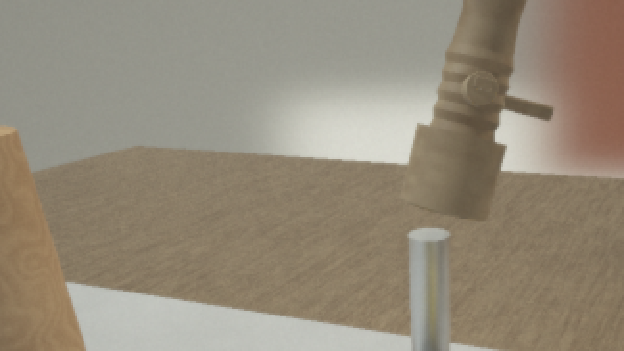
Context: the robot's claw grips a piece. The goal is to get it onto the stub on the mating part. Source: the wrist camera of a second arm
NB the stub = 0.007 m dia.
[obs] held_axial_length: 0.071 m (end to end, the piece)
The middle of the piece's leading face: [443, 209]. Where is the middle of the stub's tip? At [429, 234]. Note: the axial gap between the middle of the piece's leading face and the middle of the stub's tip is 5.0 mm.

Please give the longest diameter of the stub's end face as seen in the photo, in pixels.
41
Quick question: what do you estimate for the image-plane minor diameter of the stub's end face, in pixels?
13
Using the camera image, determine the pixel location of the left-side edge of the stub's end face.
[408, 234]
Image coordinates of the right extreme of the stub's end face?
[450, 234]
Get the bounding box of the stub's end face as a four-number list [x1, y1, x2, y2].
[408, 228, 449, 240]
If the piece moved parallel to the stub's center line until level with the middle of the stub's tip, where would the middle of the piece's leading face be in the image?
[443, 239]
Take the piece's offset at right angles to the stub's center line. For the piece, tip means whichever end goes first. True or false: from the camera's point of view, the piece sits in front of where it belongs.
True
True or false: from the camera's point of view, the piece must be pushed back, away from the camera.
True
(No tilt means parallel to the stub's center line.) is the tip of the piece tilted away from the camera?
no
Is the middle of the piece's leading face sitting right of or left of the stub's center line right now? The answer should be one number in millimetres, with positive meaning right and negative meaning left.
2
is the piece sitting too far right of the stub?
yes
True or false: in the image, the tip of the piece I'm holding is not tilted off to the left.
False
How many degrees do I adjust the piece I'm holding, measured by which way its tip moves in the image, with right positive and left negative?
14°
